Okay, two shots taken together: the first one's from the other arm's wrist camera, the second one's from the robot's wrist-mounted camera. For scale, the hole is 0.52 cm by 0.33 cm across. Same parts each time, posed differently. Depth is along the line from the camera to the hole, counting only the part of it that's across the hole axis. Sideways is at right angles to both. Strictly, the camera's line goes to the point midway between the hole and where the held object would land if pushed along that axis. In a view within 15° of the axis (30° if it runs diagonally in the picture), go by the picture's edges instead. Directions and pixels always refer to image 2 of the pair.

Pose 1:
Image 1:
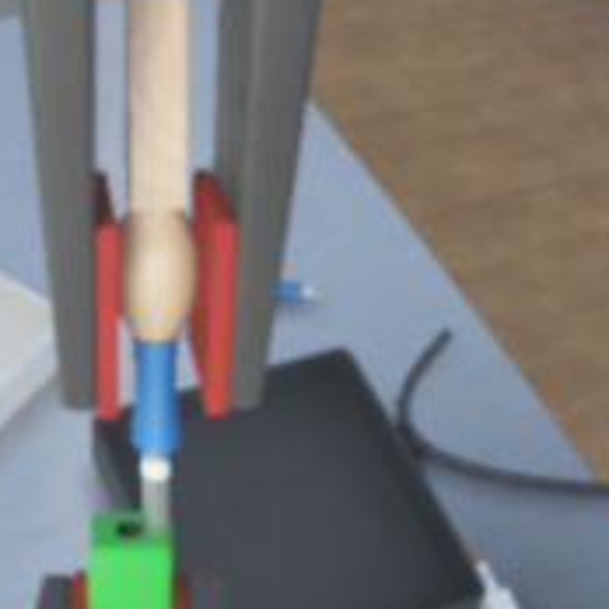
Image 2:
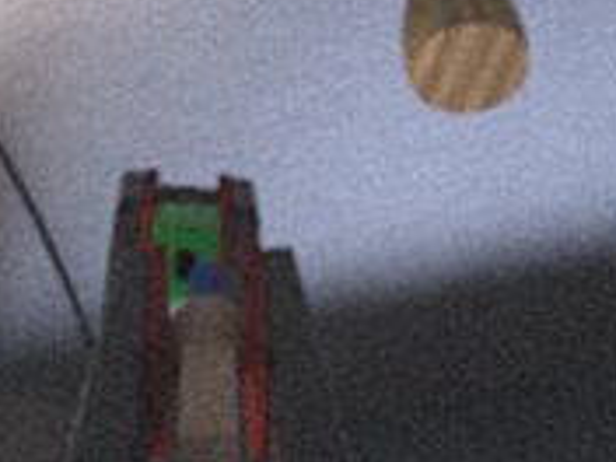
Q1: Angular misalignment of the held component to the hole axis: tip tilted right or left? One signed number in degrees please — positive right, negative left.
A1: 0.6
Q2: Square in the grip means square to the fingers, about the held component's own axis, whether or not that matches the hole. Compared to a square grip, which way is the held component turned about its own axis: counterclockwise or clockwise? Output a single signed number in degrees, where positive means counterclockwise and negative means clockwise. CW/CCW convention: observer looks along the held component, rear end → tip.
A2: 0.0
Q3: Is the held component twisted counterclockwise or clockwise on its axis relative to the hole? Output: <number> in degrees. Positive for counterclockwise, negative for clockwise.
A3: 5.0
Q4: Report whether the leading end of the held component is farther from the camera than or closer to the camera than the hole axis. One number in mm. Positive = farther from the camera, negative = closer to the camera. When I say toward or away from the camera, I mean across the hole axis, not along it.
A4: 0.3

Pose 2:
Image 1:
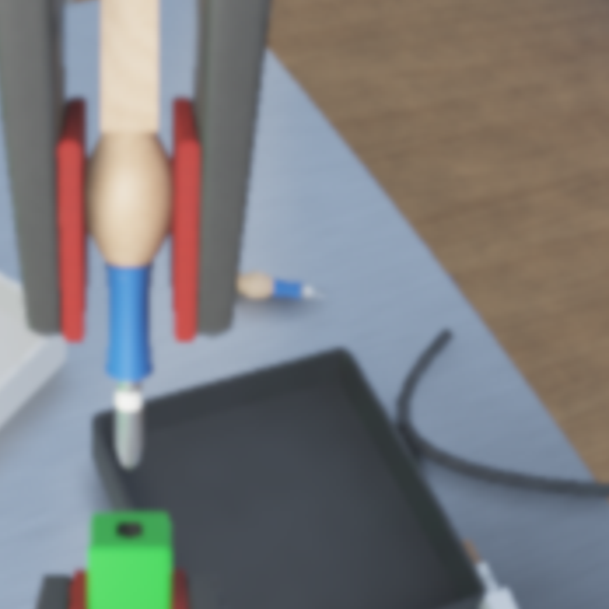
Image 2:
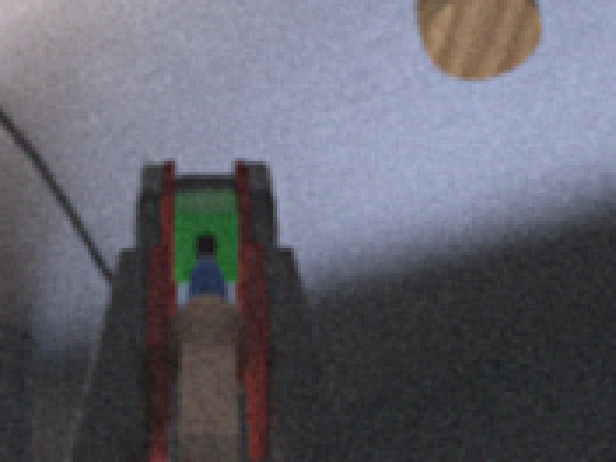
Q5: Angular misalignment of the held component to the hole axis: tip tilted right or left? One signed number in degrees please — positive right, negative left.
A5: 0.0
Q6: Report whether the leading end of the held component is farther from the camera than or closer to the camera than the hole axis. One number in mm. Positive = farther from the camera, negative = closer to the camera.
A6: 0.0

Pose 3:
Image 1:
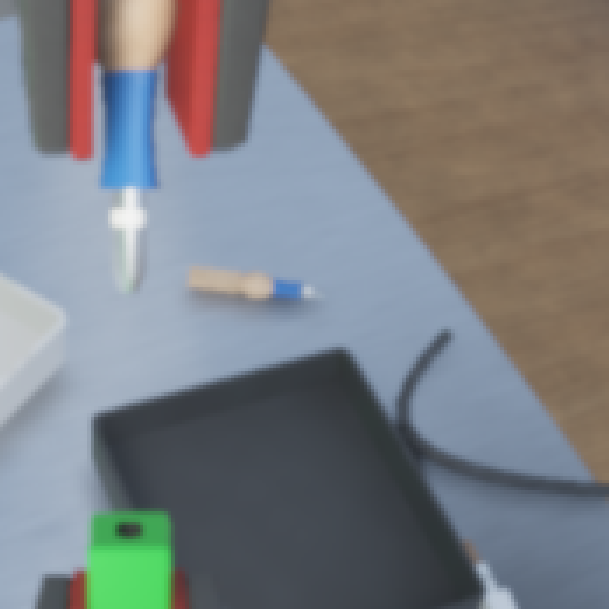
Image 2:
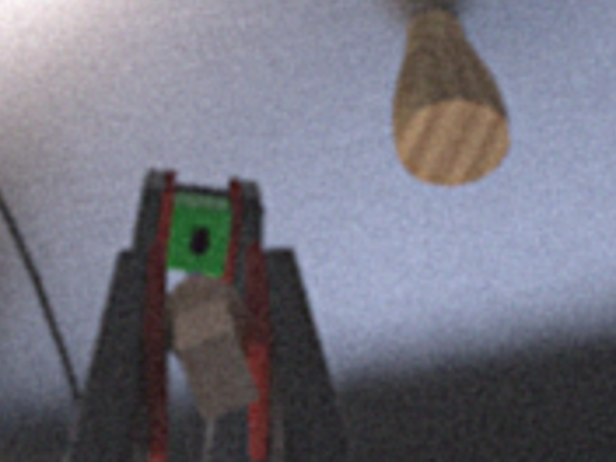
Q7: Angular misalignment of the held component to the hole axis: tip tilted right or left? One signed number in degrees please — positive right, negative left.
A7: -0.9
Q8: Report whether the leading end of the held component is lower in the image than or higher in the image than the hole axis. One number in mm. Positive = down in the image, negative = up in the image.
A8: 1.8

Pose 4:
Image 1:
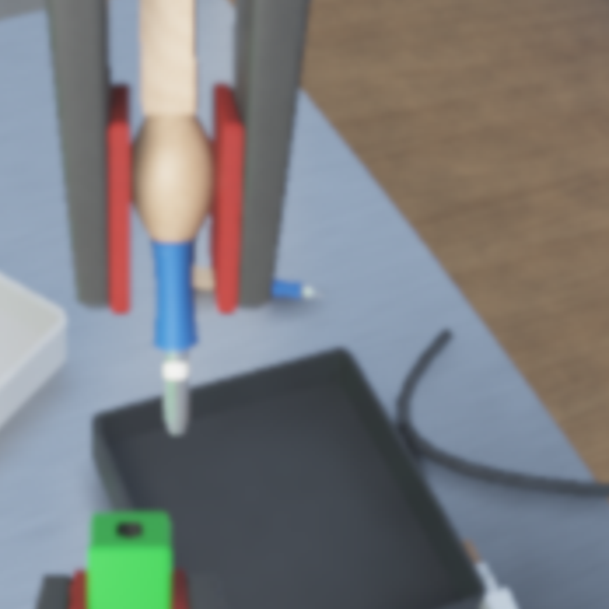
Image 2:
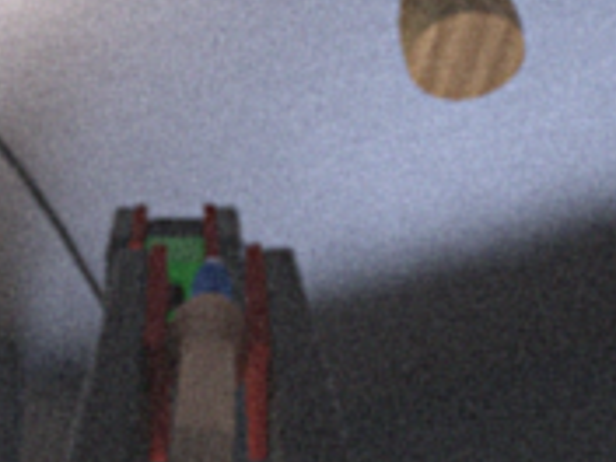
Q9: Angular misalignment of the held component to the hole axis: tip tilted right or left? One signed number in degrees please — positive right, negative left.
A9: 1.7
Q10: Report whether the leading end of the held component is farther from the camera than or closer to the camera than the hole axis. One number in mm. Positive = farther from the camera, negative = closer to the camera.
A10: -7.8

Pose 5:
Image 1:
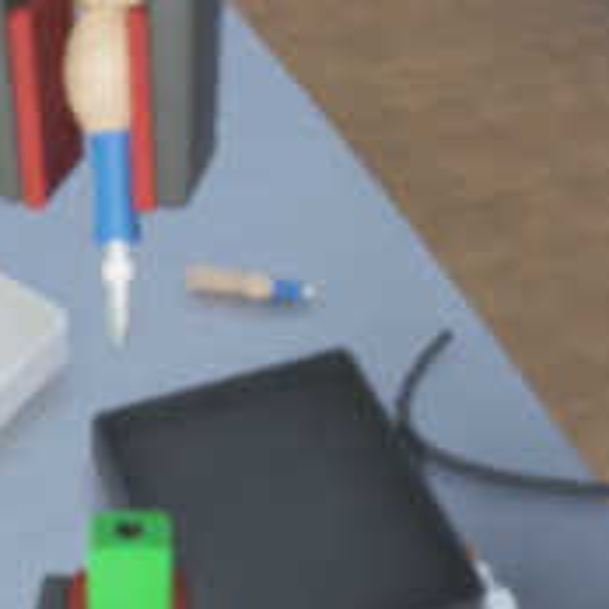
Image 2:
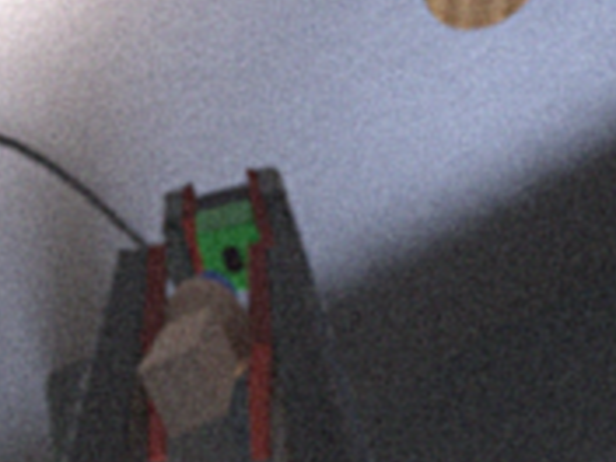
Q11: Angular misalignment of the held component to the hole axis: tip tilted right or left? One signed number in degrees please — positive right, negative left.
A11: 4.2
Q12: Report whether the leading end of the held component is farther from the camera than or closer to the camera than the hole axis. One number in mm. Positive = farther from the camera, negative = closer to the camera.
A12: -2.8

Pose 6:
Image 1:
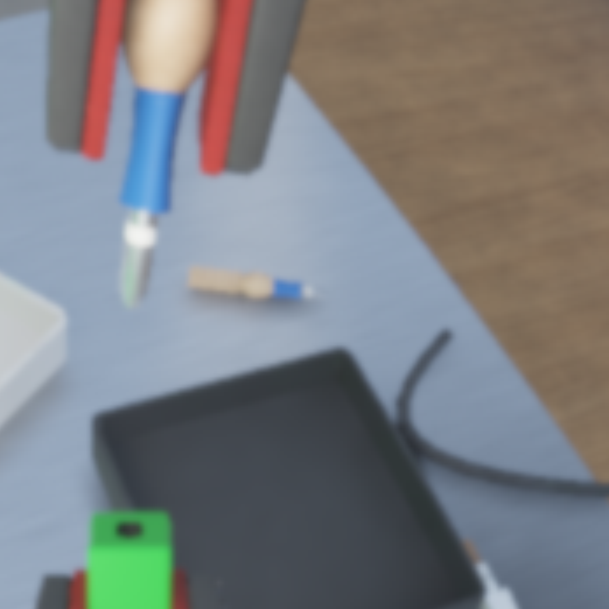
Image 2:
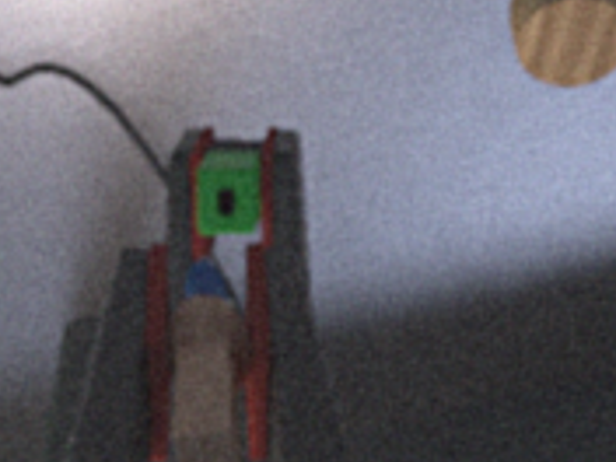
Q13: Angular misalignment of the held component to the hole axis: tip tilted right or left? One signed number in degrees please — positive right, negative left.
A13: -7.3
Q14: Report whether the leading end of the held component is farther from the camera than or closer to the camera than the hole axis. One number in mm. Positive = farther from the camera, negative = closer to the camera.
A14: 2.3
